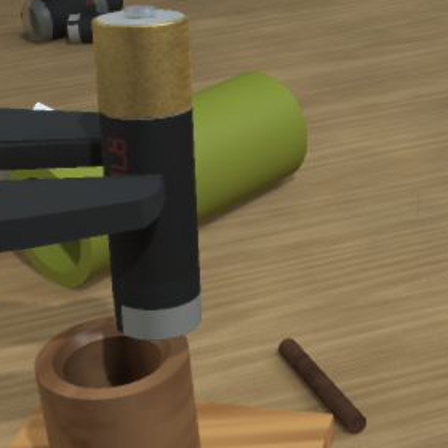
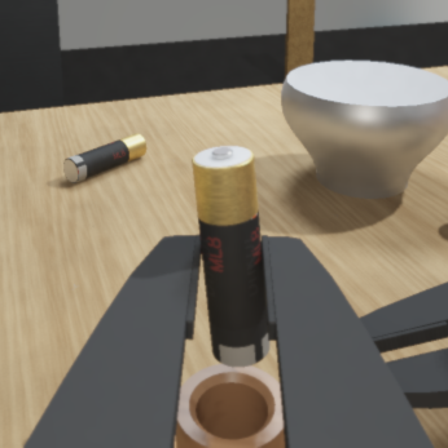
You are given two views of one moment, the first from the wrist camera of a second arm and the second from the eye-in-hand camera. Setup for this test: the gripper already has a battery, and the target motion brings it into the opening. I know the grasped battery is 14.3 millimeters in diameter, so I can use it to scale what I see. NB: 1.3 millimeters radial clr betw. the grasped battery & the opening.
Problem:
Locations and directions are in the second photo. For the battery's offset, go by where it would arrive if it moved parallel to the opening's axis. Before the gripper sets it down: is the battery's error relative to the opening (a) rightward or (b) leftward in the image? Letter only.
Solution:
a

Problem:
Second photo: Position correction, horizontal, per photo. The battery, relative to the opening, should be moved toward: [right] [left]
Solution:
Left

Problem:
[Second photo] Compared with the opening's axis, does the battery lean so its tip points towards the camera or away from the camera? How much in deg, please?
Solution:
towards, 3 degrees

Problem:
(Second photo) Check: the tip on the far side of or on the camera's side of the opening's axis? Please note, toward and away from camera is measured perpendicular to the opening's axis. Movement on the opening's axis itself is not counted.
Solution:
far side

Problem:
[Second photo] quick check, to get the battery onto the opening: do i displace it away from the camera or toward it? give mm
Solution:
toward the camera, 9.4 mm

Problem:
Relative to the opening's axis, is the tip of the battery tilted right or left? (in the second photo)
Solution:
right

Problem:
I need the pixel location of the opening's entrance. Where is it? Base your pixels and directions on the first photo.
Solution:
(111, 354)

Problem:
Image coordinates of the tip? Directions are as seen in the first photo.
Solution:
(158, 322)

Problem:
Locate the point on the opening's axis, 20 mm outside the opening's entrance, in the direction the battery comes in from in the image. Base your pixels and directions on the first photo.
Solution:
(94, 250)

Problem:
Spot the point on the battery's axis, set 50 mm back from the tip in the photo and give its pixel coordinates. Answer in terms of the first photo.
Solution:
(140, 16)

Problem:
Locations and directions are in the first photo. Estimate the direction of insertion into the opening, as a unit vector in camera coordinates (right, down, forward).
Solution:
[0.08, 0.90, 0.43]

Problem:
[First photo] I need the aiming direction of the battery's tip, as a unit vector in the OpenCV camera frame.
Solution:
[0.03, 0.94, 0.35]

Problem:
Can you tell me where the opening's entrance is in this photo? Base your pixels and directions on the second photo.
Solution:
(232, 403)

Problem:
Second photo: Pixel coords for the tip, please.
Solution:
(241, 348)

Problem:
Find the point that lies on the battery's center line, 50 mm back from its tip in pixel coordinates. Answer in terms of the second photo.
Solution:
(222, 155)

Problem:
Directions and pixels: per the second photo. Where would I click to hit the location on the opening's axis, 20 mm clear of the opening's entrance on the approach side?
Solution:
(232, 329)

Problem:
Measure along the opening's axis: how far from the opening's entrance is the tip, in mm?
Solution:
7.4 mm

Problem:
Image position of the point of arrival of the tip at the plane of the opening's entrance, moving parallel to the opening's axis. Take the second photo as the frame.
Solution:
(240, 374)

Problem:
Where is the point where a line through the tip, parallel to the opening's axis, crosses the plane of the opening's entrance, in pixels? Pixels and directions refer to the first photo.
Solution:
(163, 360)

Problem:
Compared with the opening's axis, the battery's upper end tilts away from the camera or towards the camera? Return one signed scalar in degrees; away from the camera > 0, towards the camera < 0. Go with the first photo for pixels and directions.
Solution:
+5

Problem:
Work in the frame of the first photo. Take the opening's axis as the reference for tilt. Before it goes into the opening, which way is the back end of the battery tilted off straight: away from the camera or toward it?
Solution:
The back end is tilted 5° away from the camera.
